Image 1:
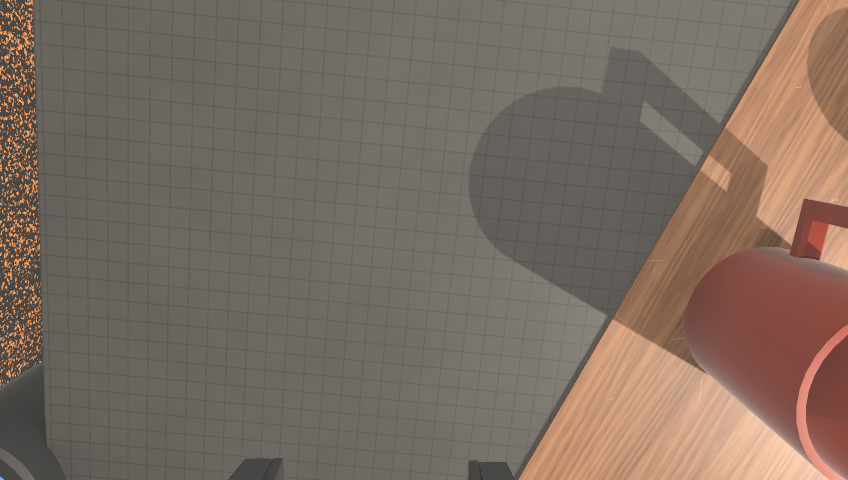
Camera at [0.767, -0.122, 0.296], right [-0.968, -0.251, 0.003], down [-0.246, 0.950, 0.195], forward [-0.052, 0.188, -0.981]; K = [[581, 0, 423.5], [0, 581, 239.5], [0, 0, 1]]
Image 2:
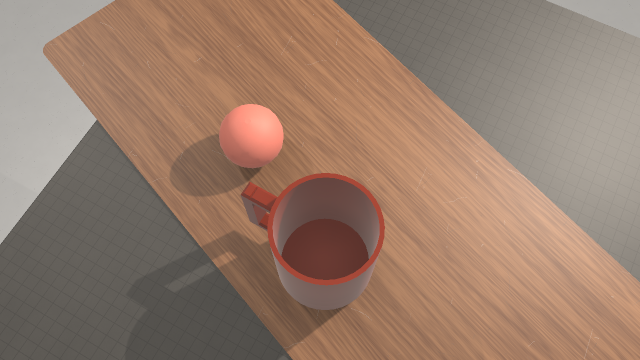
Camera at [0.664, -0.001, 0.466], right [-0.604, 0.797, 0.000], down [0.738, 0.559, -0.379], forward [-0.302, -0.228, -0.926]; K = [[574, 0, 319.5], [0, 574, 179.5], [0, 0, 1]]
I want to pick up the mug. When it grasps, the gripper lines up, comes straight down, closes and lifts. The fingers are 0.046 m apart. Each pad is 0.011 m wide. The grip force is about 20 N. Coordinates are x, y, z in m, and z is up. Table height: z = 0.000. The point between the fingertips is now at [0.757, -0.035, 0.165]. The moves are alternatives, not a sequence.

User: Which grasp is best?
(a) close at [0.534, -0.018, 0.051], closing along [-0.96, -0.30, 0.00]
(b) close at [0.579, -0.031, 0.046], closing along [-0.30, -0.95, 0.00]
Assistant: (b)

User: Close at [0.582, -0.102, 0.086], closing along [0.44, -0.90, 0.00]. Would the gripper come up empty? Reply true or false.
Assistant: false

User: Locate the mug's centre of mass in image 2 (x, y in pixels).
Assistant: [318, 244]
